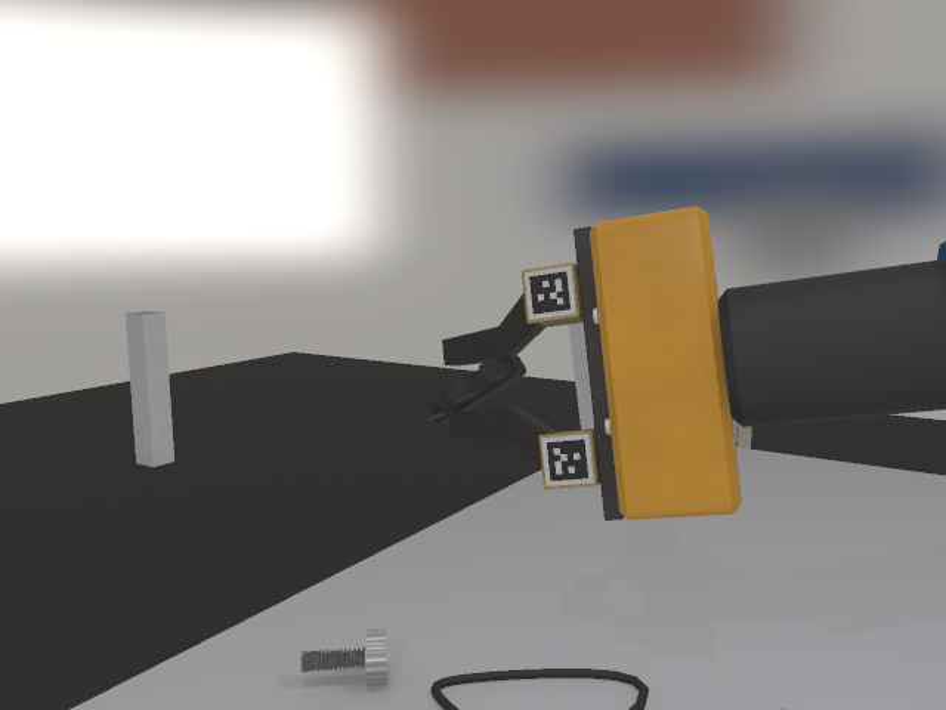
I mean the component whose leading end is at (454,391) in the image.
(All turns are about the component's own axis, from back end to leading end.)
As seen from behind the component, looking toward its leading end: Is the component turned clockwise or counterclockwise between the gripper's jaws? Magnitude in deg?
clockwise, 25°
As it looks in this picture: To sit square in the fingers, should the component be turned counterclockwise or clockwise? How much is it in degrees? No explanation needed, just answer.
clockwise, 25°
